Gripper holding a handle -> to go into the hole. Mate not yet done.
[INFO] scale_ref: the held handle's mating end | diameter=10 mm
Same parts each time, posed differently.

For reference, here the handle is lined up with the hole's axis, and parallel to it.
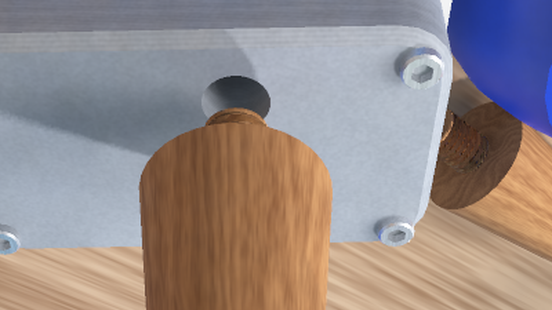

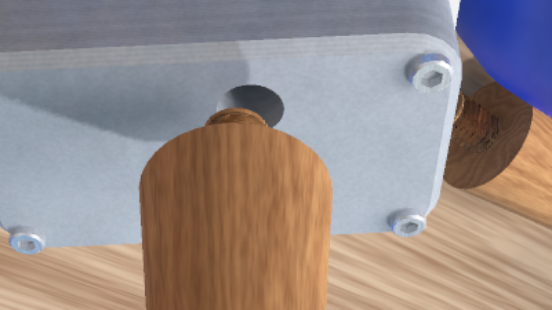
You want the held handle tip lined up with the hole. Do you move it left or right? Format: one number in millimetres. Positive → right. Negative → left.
2.3
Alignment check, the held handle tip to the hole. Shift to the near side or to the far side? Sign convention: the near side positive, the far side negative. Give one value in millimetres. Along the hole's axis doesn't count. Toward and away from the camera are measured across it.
-3.7
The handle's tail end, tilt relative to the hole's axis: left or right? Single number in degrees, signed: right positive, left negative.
-1

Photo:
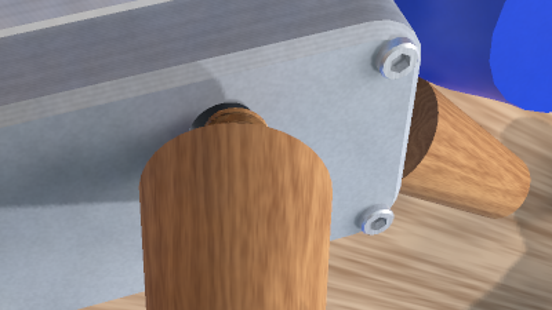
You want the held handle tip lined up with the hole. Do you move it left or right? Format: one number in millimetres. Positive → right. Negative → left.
-1.8
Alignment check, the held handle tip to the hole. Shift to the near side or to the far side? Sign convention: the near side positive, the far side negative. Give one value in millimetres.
-0.2
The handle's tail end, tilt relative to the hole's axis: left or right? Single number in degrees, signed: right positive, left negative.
-17

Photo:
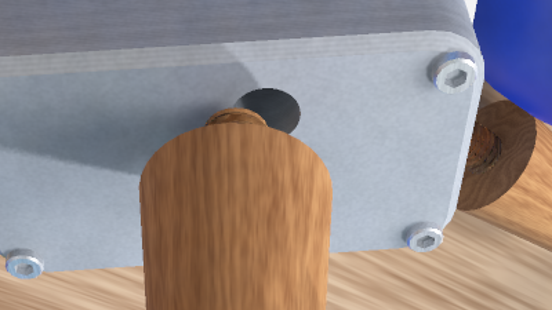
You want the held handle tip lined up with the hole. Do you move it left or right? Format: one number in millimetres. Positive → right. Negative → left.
4.6
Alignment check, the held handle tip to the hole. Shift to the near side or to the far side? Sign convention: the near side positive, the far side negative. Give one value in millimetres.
0.5
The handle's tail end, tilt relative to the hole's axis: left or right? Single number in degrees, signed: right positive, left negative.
-3
